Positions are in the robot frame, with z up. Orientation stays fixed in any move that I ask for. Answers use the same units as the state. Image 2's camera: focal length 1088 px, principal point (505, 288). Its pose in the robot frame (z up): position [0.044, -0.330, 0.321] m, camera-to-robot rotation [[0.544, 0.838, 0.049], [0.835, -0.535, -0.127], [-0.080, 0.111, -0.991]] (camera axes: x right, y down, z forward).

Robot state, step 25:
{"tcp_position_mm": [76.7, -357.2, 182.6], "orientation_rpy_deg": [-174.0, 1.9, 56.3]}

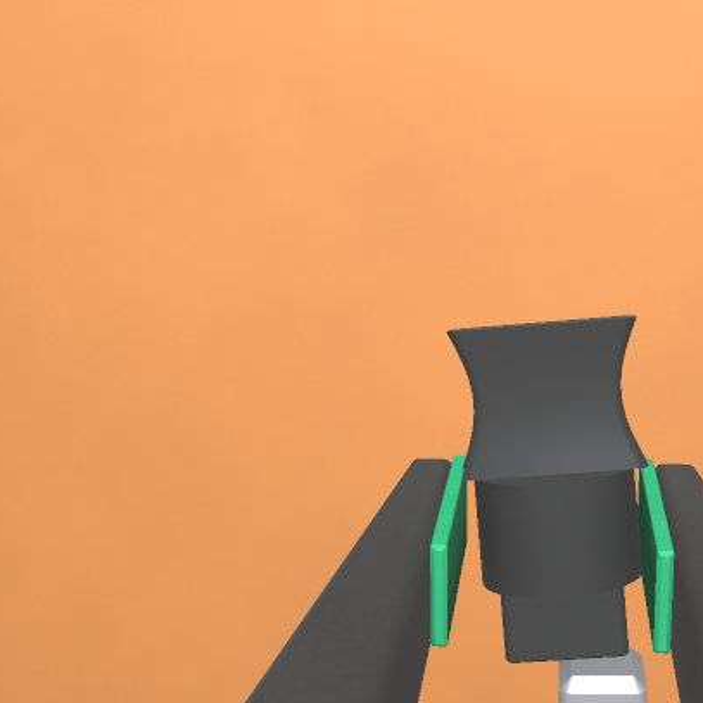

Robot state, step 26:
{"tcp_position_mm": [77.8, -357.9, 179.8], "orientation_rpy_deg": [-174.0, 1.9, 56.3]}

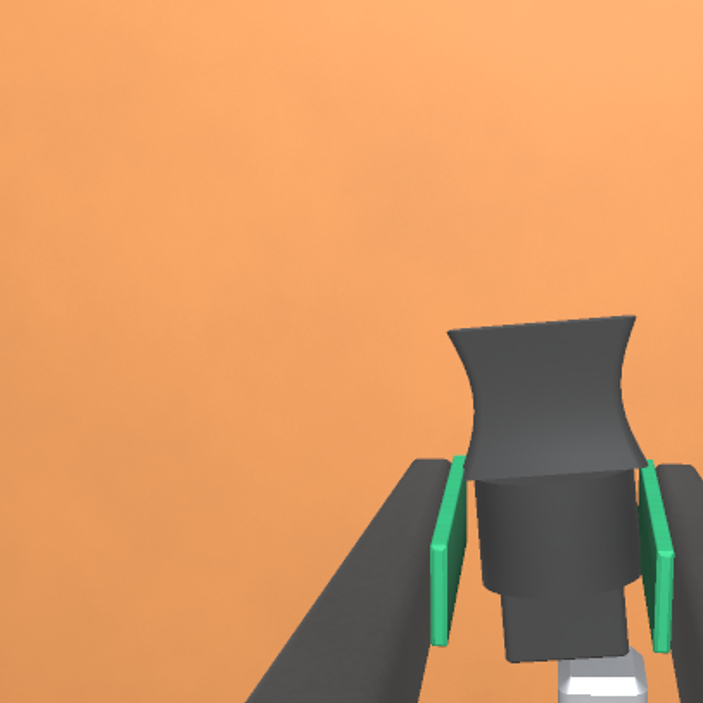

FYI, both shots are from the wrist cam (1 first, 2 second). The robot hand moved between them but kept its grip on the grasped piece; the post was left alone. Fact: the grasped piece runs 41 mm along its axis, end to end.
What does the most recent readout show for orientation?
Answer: [-174.0, 1.9, 56.3]
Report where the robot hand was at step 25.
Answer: [76.7, -357.2, 182.6]
